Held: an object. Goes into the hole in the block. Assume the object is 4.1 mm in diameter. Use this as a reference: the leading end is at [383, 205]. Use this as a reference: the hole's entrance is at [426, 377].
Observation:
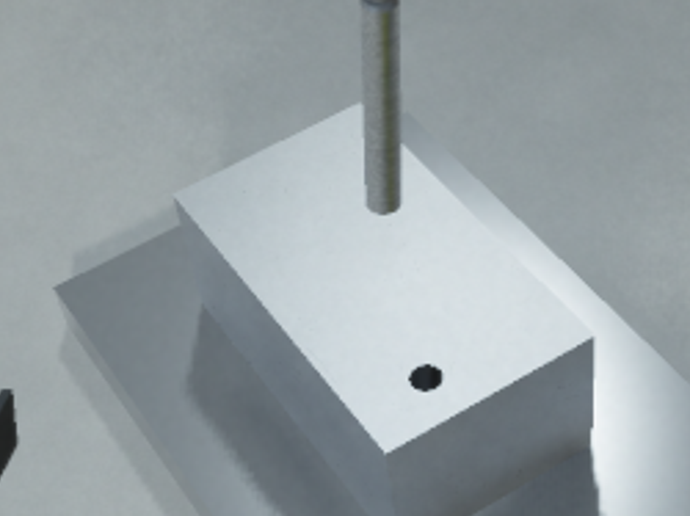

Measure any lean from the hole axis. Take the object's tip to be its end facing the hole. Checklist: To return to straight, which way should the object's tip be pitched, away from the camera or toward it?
The tip should be pitched 3° away from the camera.

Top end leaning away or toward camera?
away

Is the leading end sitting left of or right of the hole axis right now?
left

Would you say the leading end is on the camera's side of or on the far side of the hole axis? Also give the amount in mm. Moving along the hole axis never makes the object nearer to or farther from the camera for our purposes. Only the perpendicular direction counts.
camera's side, 7 mm

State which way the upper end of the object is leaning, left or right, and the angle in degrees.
Right, 5 degrees

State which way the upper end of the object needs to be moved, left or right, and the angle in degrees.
Left, 5 degrees
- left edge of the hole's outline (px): [409, 379]
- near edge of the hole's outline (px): [427, 391]
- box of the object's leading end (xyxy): [369, 196, 397, 215]
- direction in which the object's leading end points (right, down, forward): [0.02, 0.66, 0.75]
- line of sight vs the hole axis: 40 degrees
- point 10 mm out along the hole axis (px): [421, 329]
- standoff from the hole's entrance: 40 mm
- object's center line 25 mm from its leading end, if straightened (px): [361, 25]
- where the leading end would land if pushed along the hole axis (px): [410, 420]
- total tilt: 5 degrees
